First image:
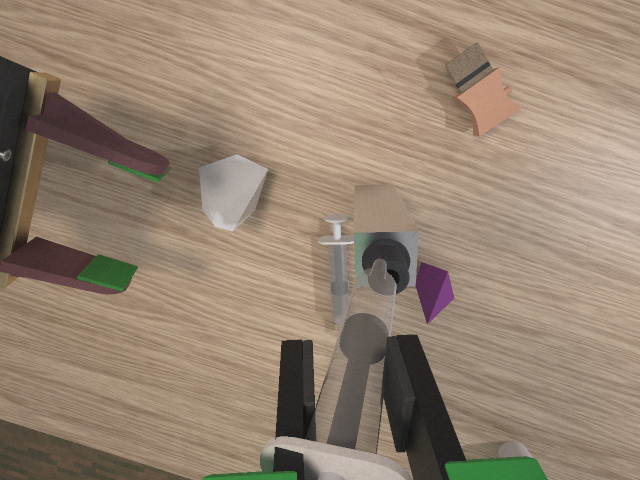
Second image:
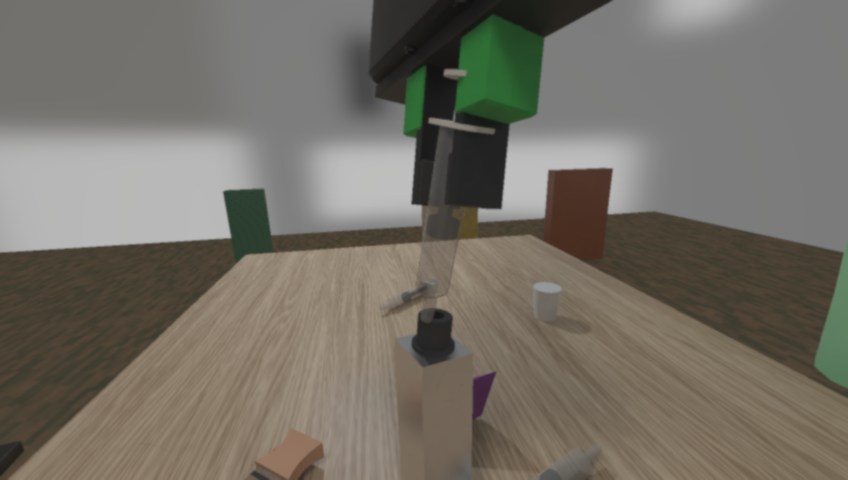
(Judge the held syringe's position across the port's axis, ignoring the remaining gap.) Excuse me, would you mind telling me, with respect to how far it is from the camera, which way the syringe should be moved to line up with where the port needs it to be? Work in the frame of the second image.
Farther from the camera

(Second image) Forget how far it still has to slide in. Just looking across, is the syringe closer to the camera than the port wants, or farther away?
closer

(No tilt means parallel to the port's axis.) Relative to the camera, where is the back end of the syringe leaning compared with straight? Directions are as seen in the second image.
Toward the camera

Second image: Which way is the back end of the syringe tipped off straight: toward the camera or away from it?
The back end is tipped toward the camera.

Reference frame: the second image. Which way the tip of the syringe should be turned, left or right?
It should be turned to the right.

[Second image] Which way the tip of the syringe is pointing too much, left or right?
It points too much to the left.

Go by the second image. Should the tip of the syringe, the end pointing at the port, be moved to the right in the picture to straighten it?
Yes

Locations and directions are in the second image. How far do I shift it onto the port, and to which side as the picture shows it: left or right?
4 mm to the right

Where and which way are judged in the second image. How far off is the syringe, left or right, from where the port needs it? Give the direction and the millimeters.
4 mm left
